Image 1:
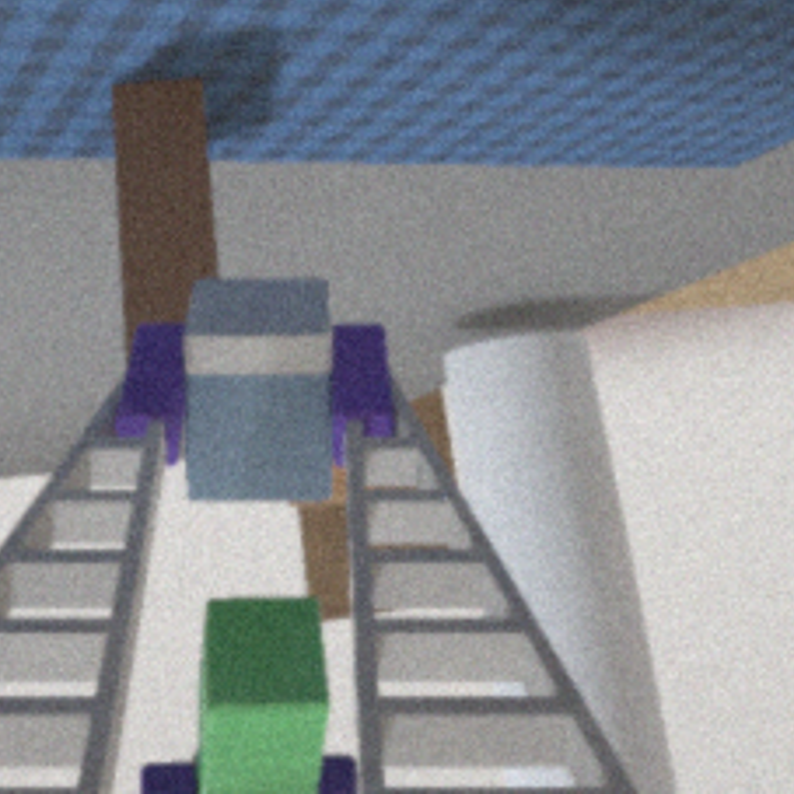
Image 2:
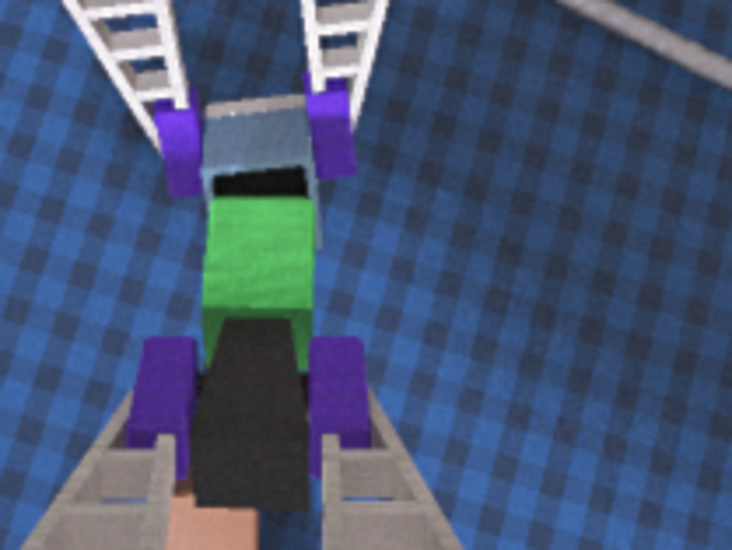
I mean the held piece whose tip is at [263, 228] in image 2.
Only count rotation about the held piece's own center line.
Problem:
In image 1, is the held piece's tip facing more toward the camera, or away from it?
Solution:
Toward
